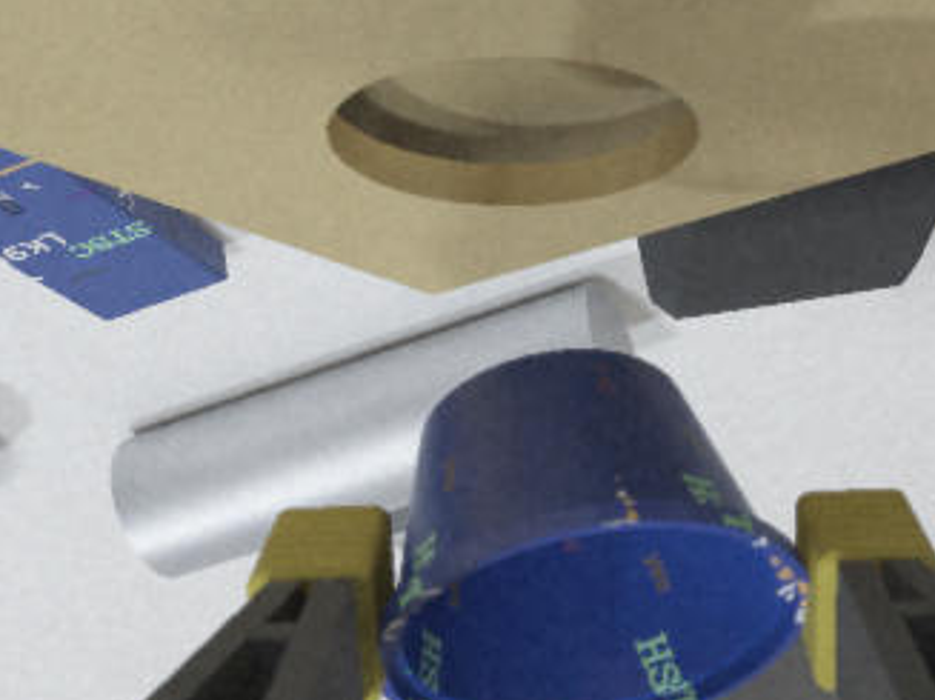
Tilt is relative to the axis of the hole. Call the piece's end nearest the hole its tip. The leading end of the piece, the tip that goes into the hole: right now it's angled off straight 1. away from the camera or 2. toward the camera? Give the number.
1
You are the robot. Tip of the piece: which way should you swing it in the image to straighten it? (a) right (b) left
a
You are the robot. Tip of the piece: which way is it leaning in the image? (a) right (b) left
b
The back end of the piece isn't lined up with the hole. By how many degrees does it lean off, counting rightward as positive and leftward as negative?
+8°
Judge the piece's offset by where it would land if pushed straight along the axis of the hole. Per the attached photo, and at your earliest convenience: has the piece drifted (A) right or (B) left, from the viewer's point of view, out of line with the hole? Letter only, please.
A
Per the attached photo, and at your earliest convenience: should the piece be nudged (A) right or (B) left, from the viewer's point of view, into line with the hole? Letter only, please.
B
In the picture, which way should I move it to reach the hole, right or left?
left
